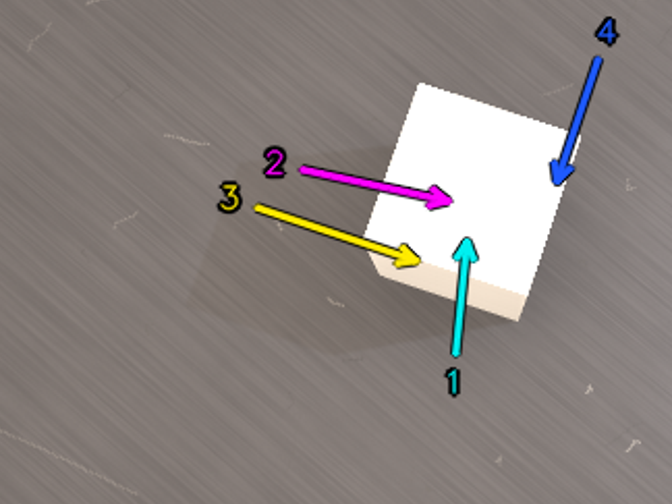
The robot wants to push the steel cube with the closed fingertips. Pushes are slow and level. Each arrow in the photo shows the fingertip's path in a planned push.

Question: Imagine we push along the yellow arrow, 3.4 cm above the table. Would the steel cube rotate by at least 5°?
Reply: Yes.
